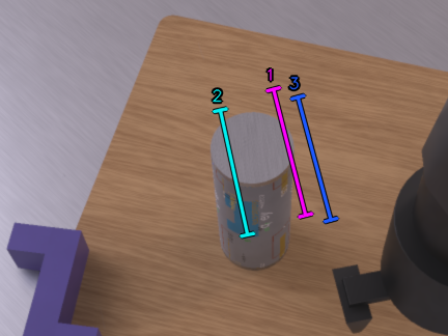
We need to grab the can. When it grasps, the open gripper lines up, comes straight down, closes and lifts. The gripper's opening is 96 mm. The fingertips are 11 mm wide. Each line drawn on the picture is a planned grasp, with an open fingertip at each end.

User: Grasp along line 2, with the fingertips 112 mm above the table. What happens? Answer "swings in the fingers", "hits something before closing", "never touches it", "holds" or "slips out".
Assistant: holds
